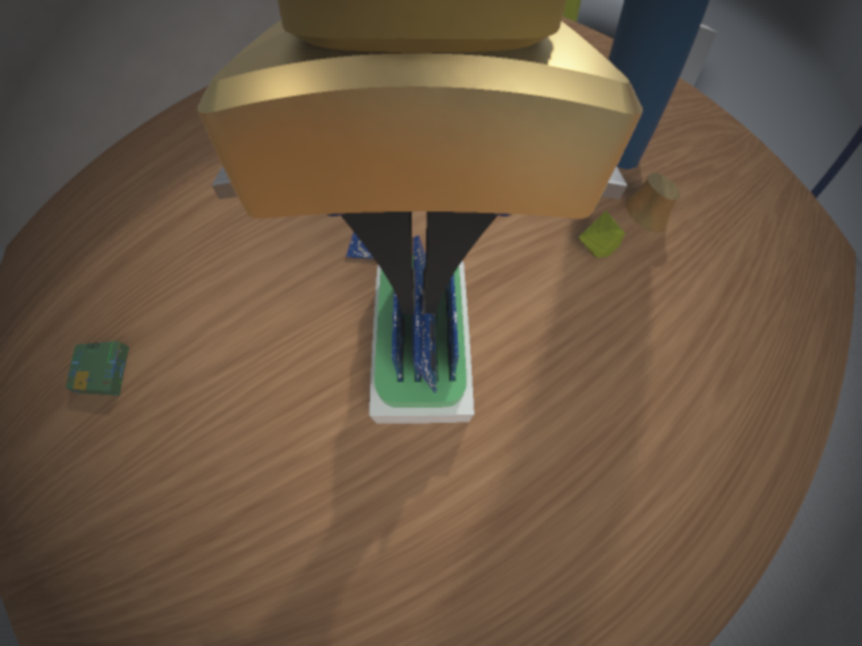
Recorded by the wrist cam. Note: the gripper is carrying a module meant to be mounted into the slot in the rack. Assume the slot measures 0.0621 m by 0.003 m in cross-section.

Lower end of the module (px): [434, 332]
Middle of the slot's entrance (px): [433, 322]
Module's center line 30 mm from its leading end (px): [421, 302]
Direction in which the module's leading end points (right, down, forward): [0.19, 0.44, 0.88]
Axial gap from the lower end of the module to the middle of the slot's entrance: 0.46 cm
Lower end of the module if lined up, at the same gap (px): [433, 318]

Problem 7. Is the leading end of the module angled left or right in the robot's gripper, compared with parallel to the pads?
Right

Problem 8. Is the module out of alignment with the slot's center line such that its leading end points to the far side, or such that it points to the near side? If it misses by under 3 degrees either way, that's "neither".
neither

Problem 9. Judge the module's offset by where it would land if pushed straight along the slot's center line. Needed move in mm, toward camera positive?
-7.6 mm

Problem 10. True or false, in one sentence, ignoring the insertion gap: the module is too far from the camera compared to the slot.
False, it is not too far from the camera.

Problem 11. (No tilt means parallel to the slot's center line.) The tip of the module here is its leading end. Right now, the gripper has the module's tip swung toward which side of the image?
Right
